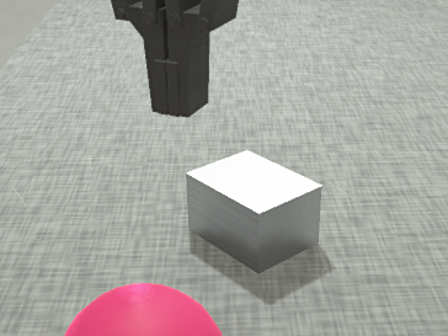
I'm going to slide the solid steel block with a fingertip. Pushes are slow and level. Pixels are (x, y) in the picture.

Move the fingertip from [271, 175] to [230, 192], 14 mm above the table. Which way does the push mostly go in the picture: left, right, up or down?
left

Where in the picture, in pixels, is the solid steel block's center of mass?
[252, 208]

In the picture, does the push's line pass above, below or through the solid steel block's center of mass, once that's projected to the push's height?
Above it

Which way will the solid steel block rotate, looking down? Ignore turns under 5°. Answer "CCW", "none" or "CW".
CCW
